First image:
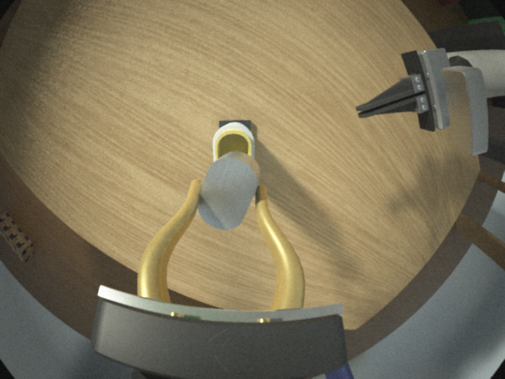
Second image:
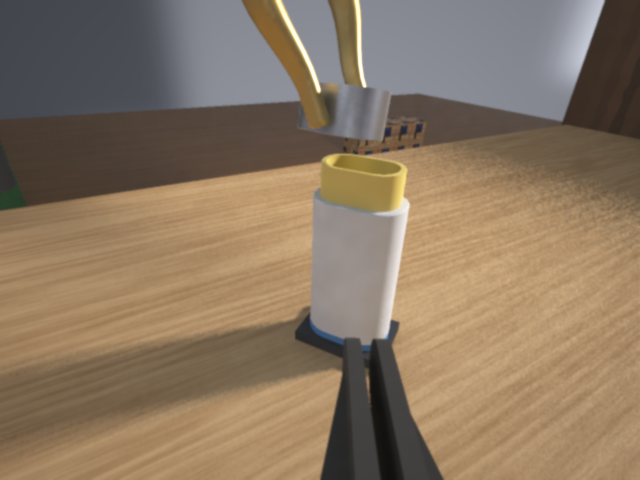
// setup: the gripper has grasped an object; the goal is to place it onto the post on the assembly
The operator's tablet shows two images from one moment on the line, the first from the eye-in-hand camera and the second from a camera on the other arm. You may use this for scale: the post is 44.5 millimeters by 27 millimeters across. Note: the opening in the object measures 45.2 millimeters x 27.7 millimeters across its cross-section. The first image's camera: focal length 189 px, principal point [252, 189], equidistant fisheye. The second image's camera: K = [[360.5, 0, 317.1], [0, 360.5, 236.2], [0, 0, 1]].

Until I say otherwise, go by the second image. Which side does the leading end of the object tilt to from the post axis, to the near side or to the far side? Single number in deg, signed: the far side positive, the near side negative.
-10

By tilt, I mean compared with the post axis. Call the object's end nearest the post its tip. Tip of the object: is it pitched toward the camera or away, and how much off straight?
Toward, 10°

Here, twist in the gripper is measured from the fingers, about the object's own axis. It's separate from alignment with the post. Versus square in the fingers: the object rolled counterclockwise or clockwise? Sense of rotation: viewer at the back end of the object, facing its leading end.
Clockwise

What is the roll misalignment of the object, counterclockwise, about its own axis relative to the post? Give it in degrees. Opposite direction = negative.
-22

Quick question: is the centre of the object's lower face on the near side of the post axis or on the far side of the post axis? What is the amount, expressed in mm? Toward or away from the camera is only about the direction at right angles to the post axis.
Far side, 5.9 mm

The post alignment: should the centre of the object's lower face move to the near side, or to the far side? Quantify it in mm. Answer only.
Near side, 5.9 mm
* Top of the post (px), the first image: [233, 159]
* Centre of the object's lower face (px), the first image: [233, 184]
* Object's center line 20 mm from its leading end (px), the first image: [226, 195]
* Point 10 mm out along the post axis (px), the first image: [233, 162]
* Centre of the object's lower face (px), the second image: [338, 133]
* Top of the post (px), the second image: [363, 164]
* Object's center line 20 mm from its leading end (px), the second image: [344, 92]
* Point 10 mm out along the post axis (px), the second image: [365, 144]
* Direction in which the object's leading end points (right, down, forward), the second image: [-0.13, 0.93, 0.33]
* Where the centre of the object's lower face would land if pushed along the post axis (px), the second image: [337, 159]
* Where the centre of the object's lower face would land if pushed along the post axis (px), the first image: [233, 178]

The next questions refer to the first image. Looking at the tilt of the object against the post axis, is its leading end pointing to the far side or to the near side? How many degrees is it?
0°
